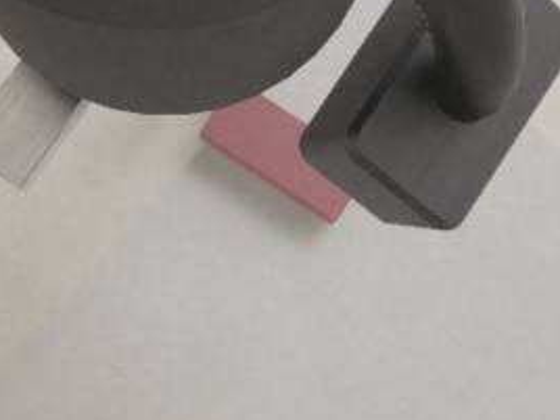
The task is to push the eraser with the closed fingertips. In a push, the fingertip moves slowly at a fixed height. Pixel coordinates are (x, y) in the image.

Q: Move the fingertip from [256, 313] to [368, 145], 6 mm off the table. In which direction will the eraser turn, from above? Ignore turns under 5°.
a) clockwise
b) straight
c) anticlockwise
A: c
